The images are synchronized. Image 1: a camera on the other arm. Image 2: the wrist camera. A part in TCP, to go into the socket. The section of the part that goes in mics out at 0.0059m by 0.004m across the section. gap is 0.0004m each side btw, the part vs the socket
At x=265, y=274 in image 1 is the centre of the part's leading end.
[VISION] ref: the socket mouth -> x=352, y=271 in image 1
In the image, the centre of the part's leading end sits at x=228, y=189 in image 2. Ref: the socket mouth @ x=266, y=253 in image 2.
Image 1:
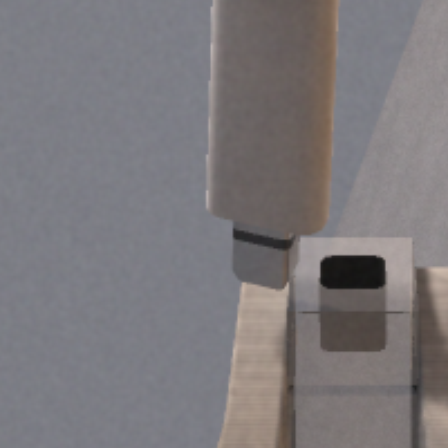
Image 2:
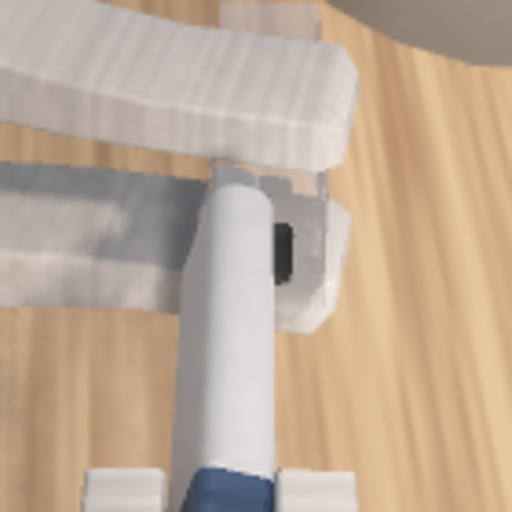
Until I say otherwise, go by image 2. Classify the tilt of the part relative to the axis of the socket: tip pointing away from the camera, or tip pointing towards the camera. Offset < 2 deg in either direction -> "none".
Towards

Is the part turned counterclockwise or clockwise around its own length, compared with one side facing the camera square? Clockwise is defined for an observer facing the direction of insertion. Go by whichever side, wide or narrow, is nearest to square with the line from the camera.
Clockwise

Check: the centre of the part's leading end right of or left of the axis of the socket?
Left

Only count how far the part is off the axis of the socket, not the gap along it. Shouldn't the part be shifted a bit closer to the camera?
No

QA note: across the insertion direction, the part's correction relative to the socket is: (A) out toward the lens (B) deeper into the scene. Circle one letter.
B

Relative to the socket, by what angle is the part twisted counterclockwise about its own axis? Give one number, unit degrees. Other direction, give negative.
-15

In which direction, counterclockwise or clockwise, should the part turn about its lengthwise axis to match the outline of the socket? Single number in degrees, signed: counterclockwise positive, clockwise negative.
15
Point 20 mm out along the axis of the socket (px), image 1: x=352, y=86
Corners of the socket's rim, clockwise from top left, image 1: x=320, y=255, x=385, y=255, x=386, y=288, x=319, y=288
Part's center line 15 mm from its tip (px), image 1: x=270, y=130
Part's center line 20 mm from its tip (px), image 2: x=223, y=362
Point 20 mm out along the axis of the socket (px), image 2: x=265, y=420
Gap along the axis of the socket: 2 mm
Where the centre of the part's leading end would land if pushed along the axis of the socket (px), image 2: x=229, y=172
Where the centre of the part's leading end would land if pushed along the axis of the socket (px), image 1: x=265, y=297

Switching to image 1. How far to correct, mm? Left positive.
-9 mm

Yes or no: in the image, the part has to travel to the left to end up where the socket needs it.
No
